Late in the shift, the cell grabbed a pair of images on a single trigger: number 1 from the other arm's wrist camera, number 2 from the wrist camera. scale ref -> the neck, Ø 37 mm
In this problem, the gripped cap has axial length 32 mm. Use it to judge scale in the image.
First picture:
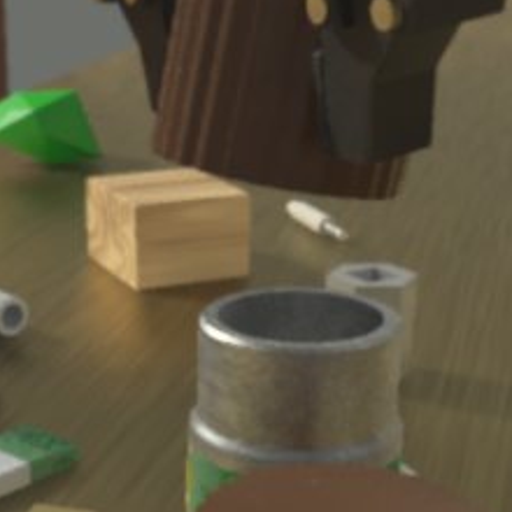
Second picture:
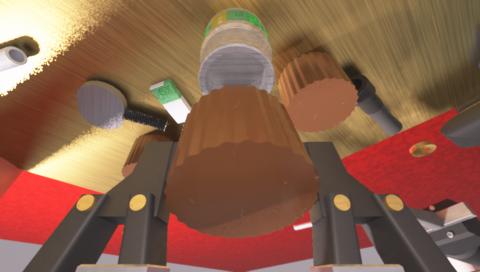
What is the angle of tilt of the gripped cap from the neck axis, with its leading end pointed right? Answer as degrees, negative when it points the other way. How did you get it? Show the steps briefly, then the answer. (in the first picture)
Leading end at (274, 170)
20 mm back along its center line: (299, 52)
If it were straight, that would be at (278, 51)
The difference has a component of 21.0 px right
At about 6.05 px/mm, that's 21.0 / 6.05 = 3.5 mm
Its rear end leans asin(3.5 / 20) = 10° that way, so its leading end points left
=> -10
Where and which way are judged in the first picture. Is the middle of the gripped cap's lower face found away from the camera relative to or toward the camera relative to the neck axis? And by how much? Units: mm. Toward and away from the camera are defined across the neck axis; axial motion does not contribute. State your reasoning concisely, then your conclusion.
The first picture: leading end at (274, 170), neck at (299, 315)
The second picture: leading end at (238, 134), neck at (236, 83)
Let g be the gap along the axis, d the offset away from the first picture's camera, and s the offset to the right in the first picture
s ≈ -5.6 mm
In the first picture it looks 25.0 mm out along the axis: 0.95 g + 0.31 d = 25.0
In the second picture it looks 0.1 mm across the axis (right is positive): -0.83 d + 0.56 s = 0.1
Solving: g = 27.6 mm, d = -3.9 mm
=> 3.9 mm toward
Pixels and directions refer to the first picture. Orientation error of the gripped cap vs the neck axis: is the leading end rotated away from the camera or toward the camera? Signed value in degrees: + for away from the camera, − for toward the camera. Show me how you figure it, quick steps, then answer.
If it were straight, the gripped cap would be seen about 78° from end-on
It's seen about 83° from end-on
Its rear end leans 83 - 78 = 5° away from the camera, so its leading end points toward the camera
=> -5
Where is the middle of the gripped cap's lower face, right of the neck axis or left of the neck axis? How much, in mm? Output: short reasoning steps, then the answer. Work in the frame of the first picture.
Leading end at (274, 170), neck at (299, 315)
Gap along the axis ≈ 27.6 mm
Pushed straight on, it lands at (268, 321)
Its miss has a component of 31.0 px left
Scale that way ≈ 5.55 px/mm
Offset = 31.0 / 5.55 = 5.6 mm
=> 5.6 mm left
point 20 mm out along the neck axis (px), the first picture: (304, 208)
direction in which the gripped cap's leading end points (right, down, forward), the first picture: [-0.16, 0.93, 0.34]
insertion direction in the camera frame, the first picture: [0.03, 0.92, 0.39]
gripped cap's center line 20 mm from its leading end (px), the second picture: (240, 169)
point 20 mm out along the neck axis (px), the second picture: (237, 109)
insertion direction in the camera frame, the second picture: [-0.02, -0.74, 0.68]
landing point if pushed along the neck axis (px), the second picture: (237, 94)
